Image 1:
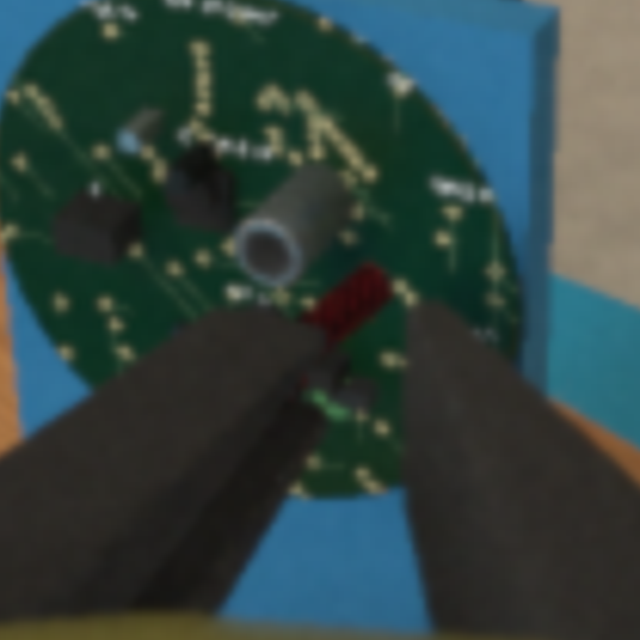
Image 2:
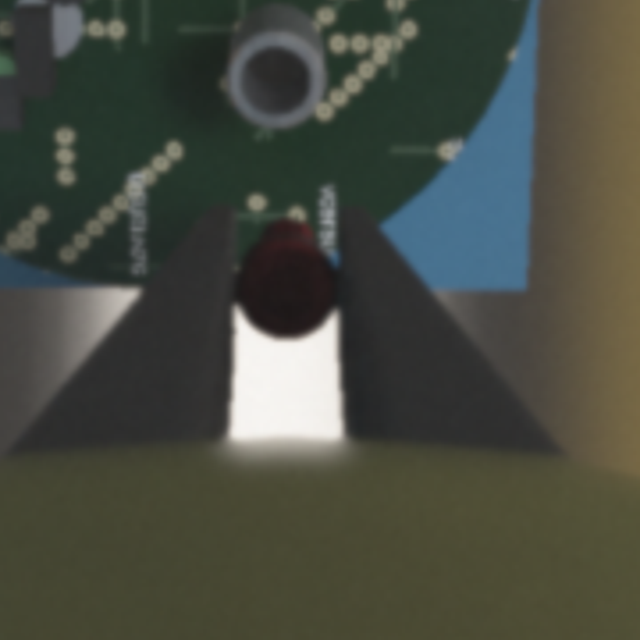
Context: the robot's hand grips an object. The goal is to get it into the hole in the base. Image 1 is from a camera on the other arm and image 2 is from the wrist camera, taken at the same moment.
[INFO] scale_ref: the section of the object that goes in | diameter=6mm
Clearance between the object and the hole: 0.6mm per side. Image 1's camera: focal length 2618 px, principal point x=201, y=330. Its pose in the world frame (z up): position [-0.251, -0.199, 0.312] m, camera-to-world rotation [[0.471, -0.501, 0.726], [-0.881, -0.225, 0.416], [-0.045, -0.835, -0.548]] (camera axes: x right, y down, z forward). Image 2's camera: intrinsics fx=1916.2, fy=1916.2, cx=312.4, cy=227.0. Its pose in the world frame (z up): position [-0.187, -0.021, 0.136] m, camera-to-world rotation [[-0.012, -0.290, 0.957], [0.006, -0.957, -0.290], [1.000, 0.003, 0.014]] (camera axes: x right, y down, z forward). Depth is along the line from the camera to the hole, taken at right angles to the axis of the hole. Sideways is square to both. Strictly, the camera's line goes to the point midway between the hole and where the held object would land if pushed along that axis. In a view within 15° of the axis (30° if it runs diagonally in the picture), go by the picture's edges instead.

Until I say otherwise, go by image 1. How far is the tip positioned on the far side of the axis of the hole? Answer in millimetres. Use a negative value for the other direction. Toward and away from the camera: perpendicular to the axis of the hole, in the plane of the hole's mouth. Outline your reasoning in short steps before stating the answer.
Image 1: tip at x=375, y=284, hole at x=267, y=254
Image 2: tip at x=286, y=244, hole at x=275, y=81
Let g be the gap along the axis, d the offset away from image 1's camera, and s the offset to the right in image 1
s ≈ 12.8 mm
In image 1 it looks -6.5 mm out along the axis: 0.66 g + 0.75 d - 0.02 s = -6.5
In image 2 it looks 1.6 mm across the axis (right is positive): -0.83 d - 0.56 s = 1.6
Solving: g = 2.5 mm, d = -10.6 mm
Answer: -10.6
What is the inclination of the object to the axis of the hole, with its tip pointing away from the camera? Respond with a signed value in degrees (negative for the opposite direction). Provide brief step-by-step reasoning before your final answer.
If it were straight, the object would be seen about 40° from end-on
It's seen about 45° from end-on
Its rear end leans 45 - 40 = 5° away from the camera, so its tip points toward the camera
Answer: -5
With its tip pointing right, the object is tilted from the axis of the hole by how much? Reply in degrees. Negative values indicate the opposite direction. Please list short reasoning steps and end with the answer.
Tip at x=375, y=284
10 mm back along its center line: x=330, y=321
If it were straight, that would be at x=340, y=324
The difference has a component of 9.6 px left
At about 8.13 px/mm, that's 9.6 / 8.13 = 1.2 mm
Its rear end leans asin(1.2 / 10) = 7° that way, so its tip points right
Answer: +7
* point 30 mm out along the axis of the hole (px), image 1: x=154, y=373
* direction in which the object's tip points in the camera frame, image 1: [0.59, -0.46, 0.66]
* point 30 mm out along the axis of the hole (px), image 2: x=273, y=156
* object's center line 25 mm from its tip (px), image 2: x=286, y=288
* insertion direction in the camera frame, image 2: [-0.01, -0.29, 0.96]
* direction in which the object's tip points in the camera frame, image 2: [-0.01, -0.15, 0.99]
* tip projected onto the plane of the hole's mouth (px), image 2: x=286, y=237
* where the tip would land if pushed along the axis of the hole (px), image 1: x=383, y=274
